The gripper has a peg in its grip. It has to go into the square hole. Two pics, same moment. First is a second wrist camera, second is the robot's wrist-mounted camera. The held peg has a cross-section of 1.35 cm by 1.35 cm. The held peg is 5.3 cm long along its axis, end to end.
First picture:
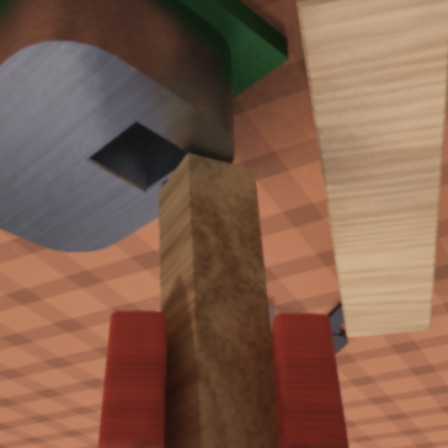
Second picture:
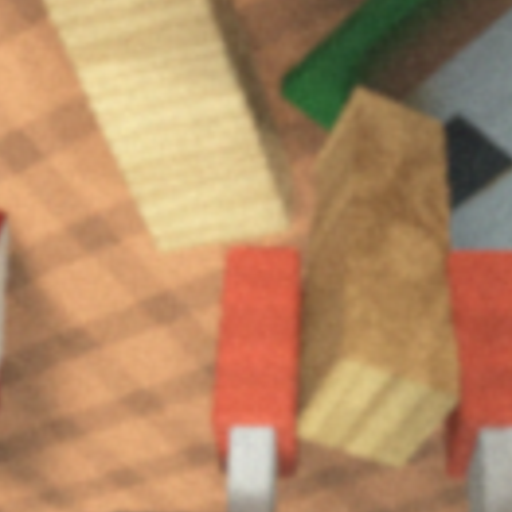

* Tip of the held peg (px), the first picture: (205, 181)
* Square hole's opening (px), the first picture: (141, 159)
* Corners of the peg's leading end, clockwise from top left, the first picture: (187, 153), (255, 169), (221, 206), (158, 192)
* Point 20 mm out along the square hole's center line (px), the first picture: (136, 253)
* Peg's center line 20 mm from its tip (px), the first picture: (211, 276)
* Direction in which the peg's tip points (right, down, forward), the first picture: [-0.03, -0.87, 0.49]
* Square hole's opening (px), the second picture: (455, 166)
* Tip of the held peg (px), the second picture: (379, 139)
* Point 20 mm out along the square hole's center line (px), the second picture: (468, 255)
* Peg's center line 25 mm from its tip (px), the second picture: (377, 247)
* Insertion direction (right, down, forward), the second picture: [0.01, -0.61, 0.79]
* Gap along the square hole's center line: 0.07 cm
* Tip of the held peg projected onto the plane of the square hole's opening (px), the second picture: (379, 136)
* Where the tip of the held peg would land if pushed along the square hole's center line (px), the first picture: (205, 178)
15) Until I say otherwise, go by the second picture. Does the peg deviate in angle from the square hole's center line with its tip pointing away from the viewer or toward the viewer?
Away
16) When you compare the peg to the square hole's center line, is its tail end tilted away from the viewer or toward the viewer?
Toward
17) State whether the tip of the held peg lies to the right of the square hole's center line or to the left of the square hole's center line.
Left
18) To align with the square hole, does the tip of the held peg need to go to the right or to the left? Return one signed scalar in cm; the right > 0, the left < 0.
1.08
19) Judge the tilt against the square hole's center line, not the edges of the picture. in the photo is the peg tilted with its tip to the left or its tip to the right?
right
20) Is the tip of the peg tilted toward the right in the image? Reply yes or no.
yes
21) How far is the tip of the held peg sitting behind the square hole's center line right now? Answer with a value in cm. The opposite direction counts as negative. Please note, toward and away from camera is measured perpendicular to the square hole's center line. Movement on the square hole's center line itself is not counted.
-0.71
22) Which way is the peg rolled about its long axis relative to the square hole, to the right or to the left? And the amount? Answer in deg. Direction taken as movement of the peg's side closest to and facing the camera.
18° left
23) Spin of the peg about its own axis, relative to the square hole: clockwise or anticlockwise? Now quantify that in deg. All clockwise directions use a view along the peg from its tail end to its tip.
18° anticlockwise
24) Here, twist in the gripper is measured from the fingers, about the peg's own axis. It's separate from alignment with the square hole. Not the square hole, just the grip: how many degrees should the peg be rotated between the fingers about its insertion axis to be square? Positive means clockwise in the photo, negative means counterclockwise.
-24°
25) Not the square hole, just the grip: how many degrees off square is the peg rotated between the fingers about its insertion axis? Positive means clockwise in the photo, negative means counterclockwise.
24°
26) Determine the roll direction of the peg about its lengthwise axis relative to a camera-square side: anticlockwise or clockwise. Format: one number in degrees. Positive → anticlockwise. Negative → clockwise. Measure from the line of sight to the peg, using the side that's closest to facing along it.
-25
